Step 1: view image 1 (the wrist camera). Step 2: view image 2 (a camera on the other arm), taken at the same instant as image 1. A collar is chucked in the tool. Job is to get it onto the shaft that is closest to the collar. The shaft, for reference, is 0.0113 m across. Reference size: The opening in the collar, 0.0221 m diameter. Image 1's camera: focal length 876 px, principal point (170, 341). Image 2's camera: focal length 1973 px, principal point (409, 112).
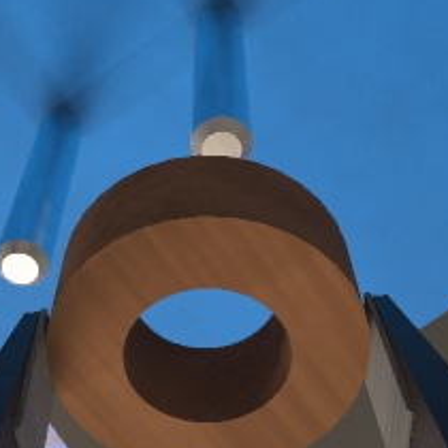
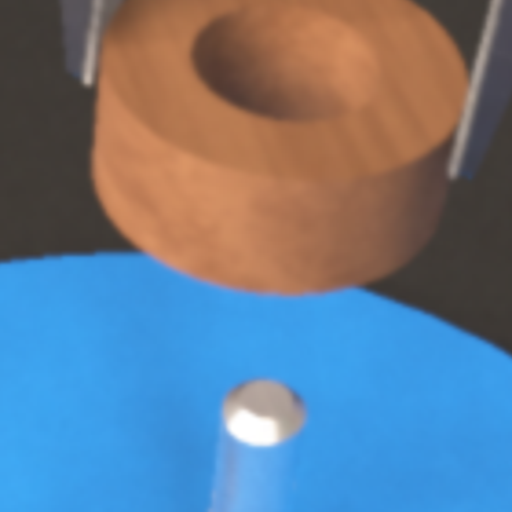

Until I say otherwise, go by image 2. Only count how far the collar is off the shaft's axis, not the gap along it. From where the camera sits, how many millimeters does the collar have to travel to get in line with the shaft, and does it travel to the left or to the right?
3 mm, to the right
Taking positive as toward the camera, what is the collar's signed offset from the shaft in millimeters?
+1 mm
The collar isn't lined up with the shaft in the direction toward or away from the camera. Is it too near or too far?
Too near
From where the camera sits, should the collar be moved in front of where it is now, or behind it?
behind
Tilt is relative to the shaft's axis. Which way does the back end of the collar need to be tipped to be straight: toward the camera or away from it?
The back end needs to be tipped toward the camera.
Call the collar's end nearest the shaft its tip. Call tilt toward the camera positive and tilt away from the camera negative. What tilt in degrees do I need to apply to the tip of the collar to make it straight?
-2.1°
